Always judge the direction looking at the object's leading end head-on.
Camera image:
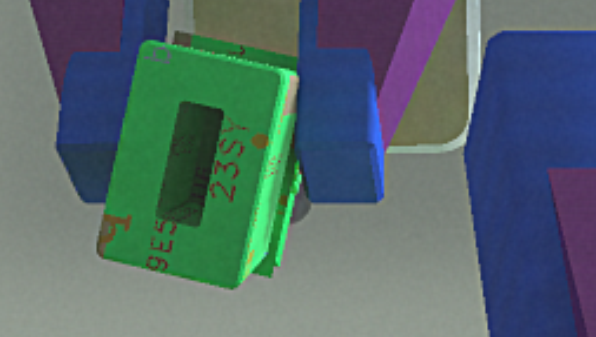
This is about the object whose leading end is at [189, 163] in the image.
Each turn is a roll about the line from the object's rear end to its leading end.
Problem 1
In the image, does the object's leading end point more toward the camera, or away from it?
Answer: toward
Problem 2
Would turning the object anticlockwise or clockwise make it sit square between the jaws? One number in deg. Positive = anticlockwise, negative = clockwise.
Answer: 13
